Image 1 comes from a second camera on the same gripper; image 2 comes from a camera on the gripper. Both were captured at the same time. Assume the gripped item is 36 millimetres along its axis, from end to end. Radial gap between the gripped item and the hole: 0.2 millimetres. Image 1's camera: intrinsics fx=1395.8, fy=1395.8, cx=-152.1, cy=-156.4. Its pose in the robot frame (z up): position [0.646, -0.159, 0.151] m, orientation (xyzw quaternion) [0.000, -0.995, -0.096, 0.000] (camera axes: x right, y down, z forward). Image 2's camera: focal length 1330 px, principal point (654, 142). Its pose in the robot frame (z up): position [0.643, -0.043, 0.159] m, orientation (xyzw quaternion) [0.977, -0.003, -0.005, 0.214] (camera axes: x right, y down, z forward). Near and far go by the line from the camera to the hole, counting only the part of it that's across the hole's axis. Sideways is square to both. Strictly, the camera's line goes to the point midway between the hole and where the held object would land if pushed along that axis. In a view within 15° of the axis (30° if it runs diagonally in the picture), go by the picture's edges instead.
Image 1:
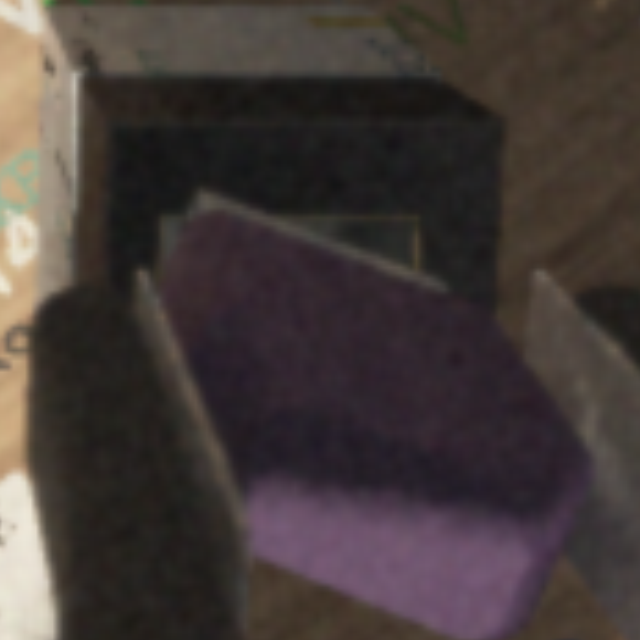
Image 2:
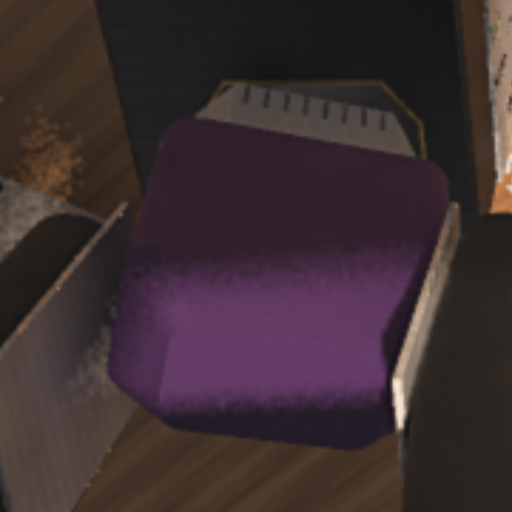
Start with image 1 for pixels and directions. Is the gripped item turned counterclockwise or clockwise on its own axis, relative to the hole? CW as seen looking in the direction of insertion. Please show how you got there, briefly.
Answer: Across its leading end, its midline runs from (174, 245) to (418, 339)
Matched to the hole, that would run from (167, 283) to (426, 300)
So it's rolled about 19° clockwise
Answer: clockwise
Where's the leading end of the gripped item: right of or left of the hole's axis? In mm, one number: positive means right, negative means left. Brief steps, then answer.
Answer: Leading end at (294, 291), hole at (287, 283)
Gap along the axis ≈ 1.9 mm
Pushed straight in, it lands at (288, 283)
Its miss has a component of 0.4 px right
Scale that way ≈ 11.4 px/mm
Offset = 0.4 / 11.4 = 0.0 mm
Answer: 0.0
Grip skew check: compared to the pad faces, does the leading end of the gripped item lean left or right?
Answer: right
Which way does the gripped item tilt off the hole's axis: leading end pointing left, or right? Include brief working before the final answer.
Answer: Leading end at (294, 291)
30 mm back along its center line: (363, 468)
If it were straight, that would be at (442, 478)
The difference has a component of 76.2 px left
At about 15.36 px/mm, that's 76.2 / 15.36 = 5.0 mm
Its tail end leans asin(5.0 / 30) = 10° that way, so its leading end points right
Answer: right
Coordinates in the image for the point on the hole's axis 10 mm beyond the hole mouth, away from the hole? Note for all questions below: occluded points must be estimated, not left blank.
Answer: (326, 332)
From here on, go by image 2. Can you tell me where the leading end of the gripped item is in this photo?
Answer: (306, 144)
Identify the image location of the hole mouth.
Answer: (310, 134)
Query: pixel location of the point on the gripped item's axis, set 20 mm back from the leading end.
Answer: (292, 264)
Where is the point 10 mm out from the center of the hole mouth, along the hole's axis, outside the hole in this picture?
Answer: (286, 188)
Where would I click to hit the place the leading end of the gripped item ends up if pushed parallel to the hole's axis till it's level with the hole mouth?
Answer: (310, 134)
